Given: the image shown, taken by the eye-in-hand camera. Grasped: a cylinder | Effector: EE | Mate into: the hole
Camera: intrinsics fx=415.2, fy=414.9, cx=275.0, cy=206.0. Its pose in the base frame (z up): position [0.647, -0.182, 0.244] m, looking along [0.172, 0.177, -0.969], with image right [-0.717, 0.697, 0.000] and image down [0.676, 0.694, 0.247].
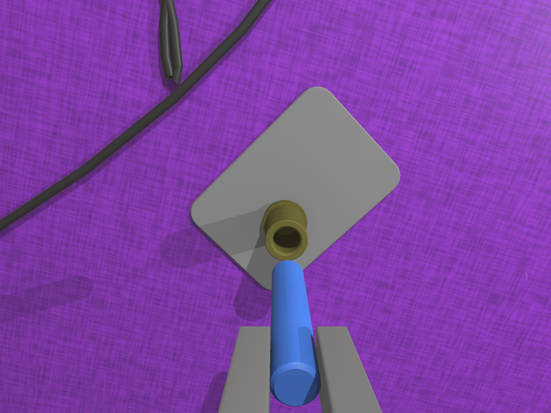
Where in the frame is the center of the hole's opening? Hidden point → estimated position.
(286, 241)

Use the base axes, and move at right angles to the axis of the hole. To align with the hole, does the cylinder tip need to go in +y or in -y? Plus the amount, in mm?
3 mm -y

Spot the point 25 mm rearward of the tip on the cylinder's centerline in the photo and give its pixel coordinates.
(289, 299)

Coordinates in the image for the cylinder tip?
(287, 273)

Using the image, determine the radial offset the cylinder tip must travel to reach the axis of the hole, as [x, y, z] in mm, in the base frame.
[-3.4, -3.1, 0.0]

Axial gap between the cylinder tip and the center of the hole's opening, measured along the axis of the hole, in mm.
32 mm

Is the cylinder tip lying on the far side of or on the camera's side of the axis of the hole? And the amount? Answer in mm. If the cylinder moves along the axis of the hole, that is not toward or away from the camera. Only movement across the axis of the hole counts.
5 mm to the far side

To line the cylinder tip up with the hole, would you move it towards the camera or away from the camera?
towards

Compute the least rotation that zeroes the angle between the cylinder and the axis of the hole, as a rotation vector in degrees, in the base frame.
[0, 0, 0]

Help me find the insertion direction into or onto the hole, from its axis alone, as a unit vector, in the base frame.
[0.00, 0.00, -1.00]

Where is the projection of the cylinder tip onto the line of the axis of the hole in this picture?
(288, 264)

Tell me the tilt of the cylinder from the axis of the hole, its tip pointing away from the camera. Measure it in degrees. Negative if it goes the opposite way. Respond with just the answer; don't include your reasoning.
0

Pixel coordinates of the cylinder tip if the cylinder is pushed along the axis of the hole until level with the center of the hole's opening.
(285, 249)

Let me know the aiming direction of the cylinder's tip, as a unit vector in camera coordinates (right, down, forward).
[0.00, -0.25, 0.97]

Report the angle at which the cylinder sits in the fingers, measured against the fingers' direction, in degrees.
1
